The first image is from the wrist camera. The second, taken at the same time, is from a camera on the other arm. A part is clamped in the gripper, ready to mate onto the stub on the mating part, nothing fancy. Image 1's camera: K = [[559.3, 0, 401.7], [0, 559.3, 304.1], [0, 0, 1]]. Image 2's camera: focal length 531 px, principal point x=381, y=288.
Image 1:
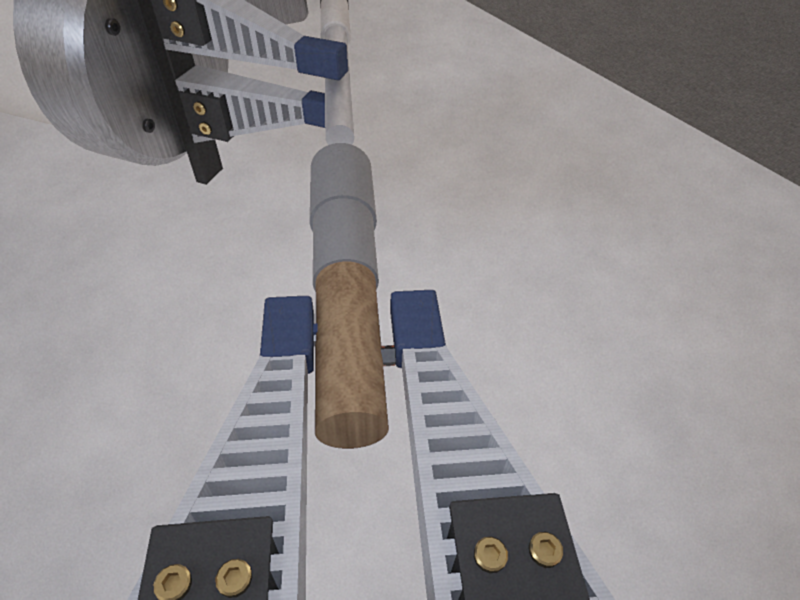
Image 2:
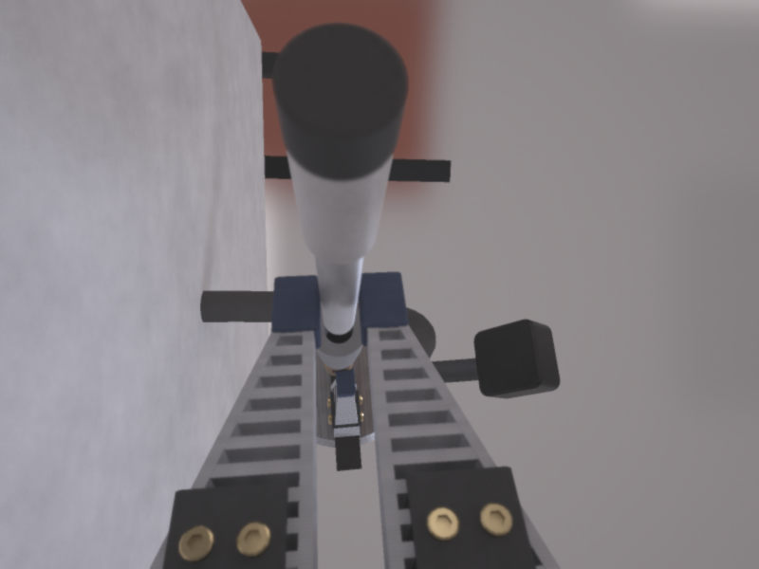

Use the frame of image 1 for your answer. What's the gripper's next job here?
It's lined up and straight, so push it straight on.
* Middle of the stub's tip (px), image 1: x=339, y=137
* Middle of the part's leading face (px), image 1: x=341, y=168
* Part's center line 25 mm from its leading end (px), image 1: x=343, y=228
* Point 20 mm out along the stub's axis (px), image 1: x=341, y=178
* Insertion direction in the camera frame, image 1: [-0.10, -0.75, 0.66]
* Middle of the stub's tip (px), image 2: x=338, y=319
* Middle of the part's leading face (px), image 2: x=338, y=329
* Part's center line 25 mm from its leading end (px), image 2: x=338, y=342
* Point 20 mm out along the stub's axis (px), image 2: x=338, y=331
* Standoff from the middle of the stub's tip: 15.5 mm
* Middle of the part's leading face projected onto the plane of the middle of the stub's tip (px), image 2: x=338, y=319
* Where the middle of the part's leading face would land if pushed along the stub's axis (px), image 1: x=339, y=137
